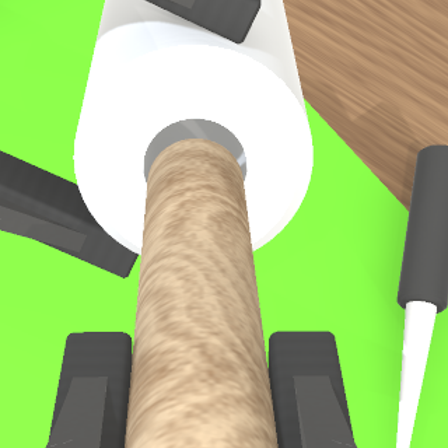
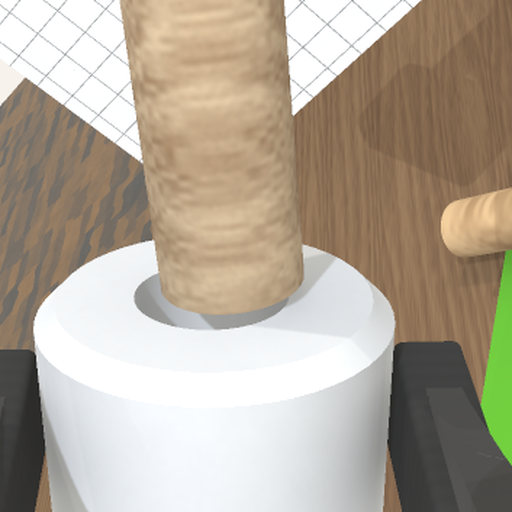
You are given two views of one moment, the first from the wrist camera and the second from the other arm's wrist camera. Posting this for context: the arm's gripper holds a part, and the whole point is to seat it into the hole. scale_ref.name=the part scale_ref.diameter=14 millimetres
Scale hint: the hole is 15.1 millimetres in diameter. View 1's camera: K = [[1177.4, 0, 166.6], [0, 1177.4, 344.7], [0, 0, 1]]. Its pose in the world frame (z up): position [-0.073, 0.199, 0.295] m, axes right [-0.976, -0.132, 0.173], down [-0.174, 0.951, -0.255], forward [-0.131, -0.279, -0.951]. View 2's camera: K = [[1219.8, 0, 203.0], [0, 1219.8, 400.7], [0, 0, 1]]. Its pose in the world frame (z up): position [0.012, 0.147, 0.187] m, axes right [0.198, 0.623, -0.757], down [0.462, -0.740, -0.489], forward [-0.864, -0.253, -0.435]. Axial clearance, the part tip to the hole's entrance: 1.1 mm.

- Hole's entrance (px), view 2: (211, 294)

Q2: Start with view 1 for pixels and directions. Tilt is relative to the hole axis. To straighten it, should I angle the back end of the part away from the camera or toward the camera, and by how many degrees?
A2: Away from the camera, 5 degrees

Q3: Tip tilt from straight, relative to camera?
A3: 5° away from the camera.
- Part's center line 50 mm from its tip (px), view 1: (198, 342)
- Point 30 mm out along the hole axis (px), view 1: (195, 267)
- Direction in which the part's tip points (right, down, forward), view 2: [0.11, 0.84, 0.53]
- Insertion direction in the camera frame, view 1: [0.02, -0.54, 0.84]
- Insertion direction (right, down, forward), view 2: [0.02, 0.86, 0.51]
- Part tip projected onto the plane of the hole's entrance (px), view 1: (195, 181)
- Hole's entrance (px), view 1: (195, 167)

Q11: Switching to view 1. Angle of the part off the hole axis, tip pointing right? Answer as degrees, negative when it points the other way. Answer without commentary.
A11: 0
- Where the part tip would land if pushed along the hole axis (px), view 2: (232, 289)
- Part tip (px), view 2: (232, 279)
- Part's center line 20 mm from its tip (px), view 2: (210, 78)
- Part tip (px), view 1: (195, 184)
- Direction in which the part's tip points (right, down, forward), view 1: [0.01, -0.46, 0.89]

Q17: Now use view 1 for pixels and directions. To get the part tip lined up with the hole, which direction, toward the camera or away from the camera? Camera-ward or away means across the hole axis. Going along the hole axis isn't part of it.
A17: Toward

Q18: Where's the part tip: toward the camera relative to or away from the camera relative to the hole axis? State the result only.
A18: Away
